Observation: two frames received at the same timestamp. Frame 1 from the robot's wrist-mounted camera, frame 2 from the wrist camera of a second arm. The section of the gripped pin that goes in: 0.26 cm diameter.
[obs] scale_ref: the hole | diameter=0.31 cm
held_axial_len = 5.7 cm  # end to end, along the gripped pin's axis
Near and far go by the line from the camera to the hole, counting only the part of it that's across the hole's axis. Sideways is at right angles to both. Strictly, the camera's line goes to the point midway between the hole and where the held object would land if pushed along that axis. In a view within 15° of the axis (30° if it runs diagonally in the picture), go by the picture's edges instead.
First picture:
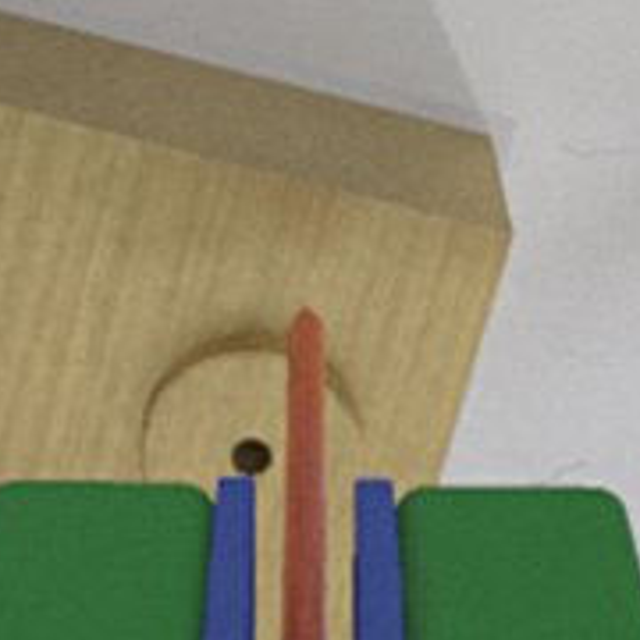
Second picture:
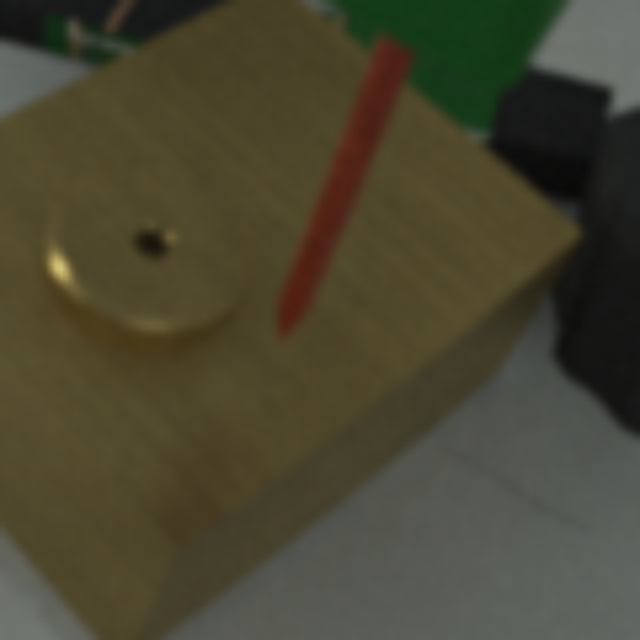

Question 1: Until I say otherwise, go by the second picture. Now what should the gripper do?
Shift the gripped pin 11.8 mm left and 7.7 mm away from the camera. Then push it straight in.
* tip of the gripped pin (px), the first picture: (306, 307)
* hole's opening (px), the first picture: (251, 458)
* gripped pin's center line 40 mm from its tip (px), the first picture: (304, 598)
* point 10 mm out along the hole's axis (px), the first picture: (247, 523)
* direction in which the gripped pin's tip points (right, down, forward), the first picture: [0.01, -0.22, 0.98]
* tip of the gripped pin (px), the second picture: (279, 338)
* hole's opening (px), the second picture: (152, 241)
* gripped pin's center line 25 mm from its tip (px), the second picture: (375, 102)
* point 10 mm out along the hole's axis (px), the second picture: (176, 158)
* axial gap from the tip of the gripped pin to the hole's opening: 3.4 mm
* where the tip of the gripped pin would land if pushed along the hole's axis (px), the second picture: (268, 364)
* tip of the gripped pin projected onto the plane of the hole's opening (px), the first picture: (306, 289)
